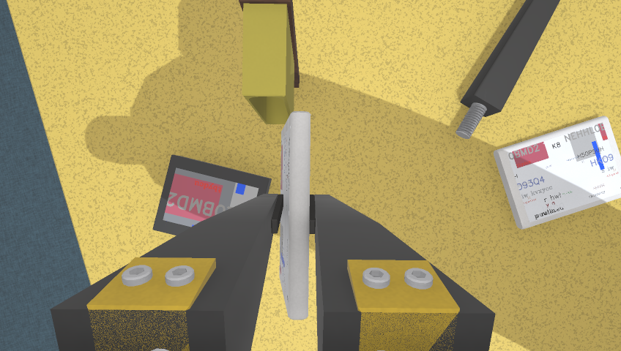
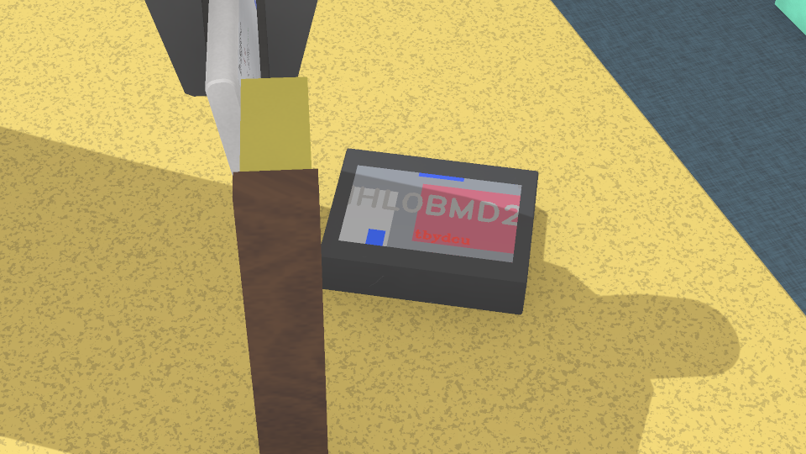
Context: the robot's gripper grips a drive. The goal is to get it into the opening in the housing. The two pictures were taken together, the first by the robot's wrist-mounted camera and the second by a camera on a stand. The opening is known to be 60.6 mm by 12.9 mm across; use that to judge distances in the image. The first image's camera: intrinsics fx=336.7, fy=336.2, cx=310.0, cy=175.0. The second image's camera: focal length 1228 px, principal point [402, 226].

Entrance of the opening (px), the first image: [273, 113]
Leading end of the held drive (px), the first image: [293, 123]
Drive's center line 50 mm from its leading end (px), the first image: [292, 235]
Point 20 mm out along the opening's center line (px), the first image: [272, 158]
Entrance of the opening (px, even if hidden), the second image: [280, 175]
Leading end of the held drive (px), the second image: [243, 164]
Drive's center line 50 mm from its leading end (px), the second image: [245, 41]
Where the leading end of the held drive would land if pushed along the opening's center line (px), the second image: [243, 176]
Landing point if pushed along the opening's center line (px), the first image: [293, 113]

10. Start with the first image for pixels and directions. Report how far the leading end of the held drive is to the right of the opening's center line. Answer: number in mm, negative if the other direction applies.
9.1

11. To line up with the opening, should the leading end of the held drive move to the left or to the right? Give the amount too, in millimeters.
Left, 9.1 mm

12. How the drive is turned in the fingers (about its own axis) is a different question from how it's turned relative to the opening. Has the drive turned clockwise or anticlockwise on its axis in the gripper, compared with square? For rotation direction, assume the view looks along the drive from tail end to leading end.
Clockwise

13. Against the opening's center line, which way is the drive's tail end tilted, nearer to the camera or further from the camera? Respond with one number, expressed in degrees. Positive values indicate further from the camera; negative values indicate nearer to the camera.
0

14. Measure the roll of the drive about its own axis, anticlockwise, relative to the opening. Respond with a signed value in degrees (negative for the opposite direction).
-9

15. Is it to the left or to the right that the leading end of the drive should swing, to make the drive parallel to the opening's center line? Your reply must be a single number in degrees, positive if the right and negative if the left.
0
